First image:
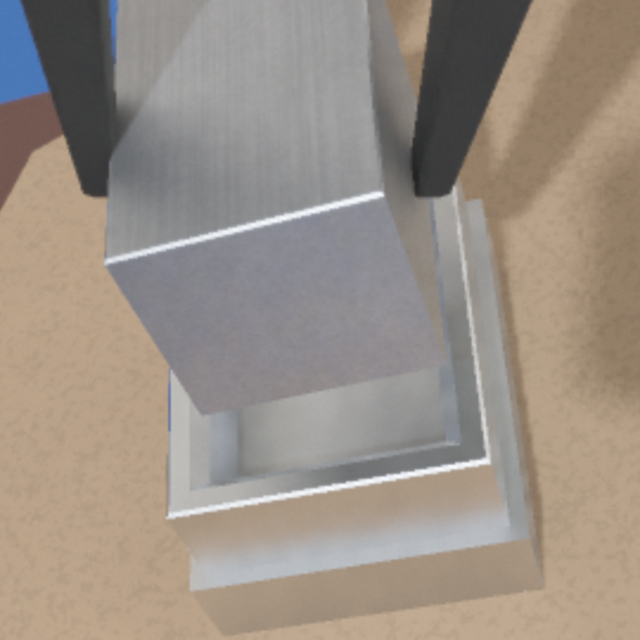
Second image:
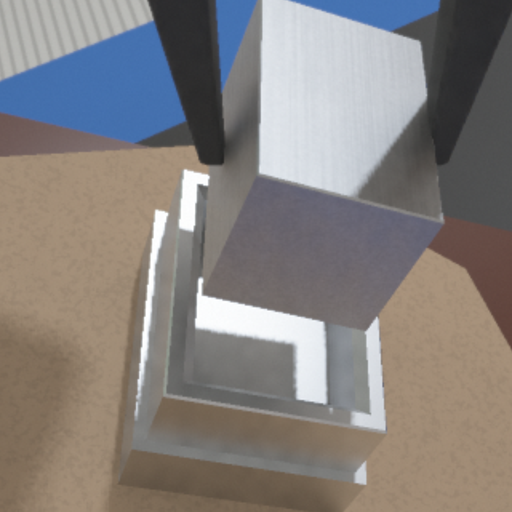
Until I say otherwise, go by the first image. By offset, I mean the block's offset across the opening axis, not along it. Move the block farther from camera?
Yes
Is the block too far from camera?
No
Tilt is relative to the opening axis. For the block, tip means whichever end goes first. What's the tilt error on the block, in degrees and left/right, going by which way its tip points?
2° right
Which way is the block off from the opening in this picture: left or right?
right
